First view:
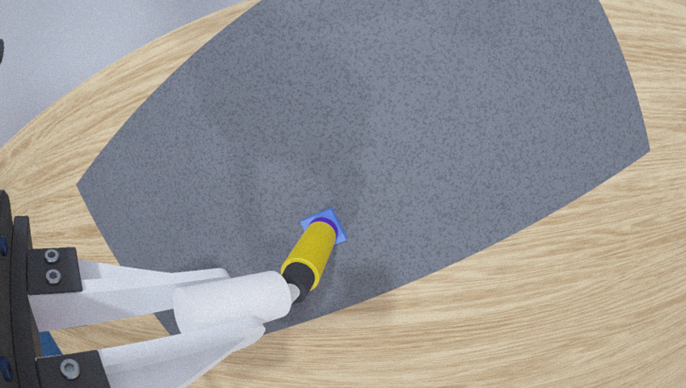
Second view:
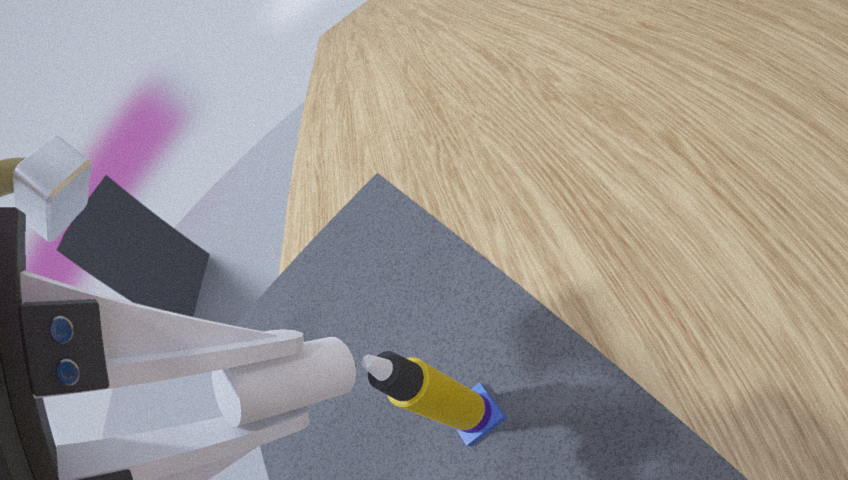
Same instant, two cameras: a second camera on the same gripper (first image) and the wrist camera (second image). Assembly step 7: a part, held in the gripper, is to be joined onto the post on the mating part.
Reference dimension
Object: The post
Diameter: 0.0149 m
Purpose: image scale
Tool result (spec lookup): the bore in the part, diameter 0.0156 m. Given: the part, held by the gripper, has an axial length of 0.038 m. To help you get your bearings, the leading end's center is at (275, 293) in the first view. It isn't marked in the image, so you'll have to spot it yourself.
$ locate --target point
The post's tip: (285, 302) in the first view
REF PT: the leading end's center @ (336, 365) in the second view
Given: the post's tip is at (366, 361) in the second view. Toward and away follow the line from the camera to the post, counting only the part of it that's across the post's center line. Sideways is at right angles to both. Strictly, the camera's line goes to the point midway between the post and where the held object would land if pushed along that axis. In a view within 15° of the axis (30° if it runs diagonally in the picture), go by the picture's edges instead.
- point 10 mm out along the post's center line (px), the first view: (277, 317)
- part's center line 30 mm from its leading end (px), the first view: (204, 311)
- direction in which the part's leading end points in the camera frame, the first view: [0.62, 0.00, 0.78]
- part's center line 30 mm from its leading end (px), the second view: (250, 386)
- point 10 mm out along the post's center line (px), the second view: (345, 349)
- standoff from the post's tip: 5.4 mm
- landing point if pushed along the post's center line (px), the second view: (348, 371)
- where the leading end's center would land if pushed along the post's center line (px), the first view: (280, 286)

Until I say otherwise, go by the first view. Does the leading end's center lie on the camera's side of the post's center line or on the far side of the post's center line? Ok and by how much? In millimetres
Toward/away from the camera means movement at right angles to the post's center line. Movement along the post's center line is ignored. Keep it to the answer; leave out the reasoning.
camera's side, 6.0 mm

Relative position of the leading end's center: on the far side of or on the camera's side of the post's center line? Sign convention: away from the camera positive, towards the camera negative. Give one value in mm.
-6.0

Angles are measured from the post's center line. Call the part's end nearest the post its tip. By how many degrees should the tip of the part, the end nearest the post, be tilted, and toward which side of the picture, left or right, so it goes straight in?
33° to the left

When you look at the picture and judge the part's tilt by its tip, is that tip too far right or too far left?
The tip is too far right.
